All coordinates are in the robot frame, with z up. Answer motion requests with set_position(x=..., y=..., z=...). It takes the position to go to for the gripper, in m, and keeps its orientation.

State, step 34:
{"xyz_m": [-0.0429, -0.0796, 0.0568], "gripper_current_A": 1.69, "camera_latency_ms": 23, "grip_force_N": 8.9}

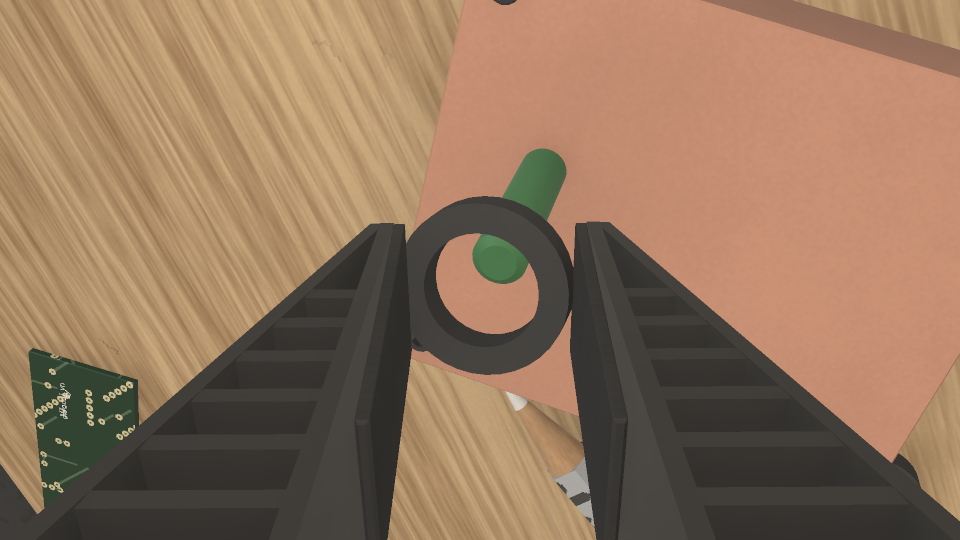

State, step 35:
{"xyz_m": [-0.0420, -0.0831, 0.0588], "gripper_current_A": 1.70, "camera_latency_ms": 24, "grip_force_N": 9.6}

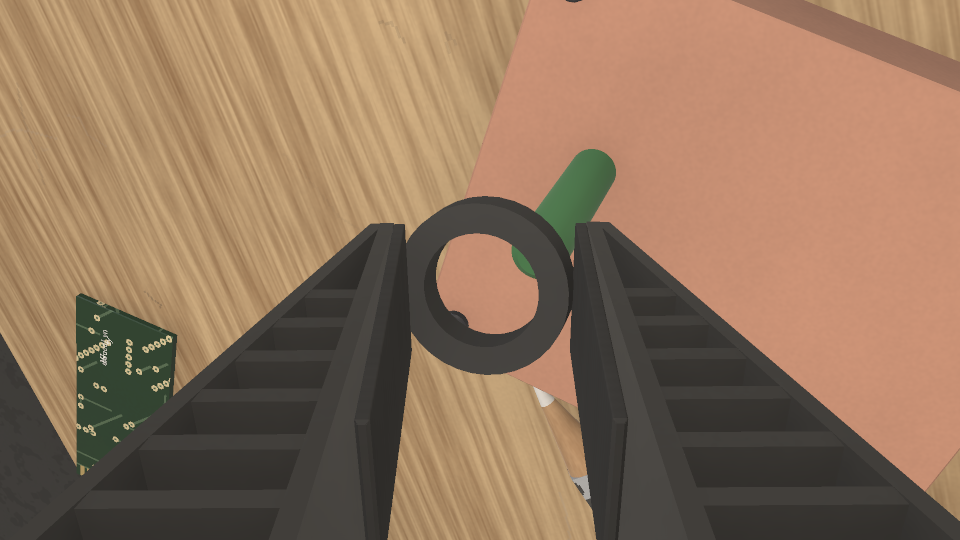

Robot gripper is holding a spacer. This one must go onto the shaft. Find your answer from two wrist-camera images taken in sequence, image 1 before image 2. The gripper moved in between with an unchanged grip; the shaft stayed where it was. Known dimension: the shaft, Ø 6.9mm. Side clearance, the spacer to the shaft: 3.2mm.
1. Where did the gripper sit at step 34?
[-0.0429, -0.0796, 0.0568]
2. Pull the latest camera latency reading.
24 ms
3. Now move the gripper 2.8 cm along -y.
set_position(x=-0.0420, y=-0.1111, z=0.0588)
